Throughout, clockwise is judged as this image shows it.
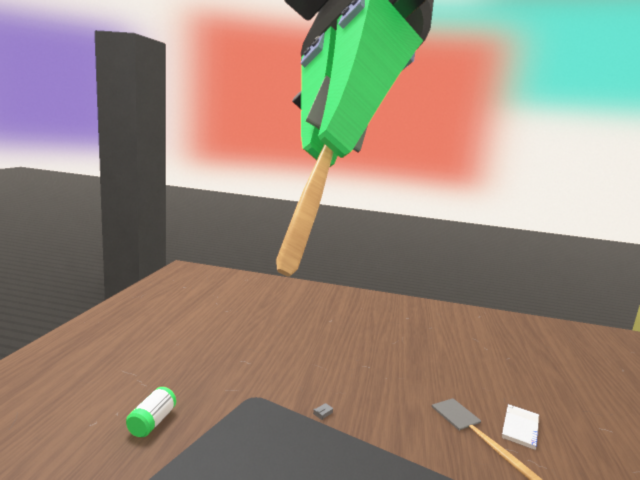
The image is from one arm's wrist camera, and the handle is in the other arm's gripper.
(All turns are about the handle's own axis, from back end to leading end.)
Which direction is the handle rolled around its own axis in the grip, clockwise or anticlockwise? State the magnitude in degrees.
14° anticlockwise
